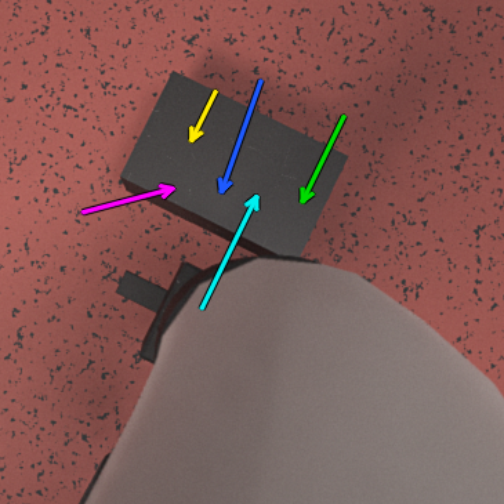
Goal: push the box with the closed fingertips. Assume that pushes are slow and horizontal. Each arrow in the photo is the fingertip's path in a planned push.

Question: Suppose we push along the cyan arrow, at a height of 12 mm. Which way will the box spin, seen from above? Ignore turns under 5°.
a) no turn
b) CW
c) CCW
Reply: c

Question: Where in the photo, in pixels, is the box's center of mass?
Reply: [227, 174]

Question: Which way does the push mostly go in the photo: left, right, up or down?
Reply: up
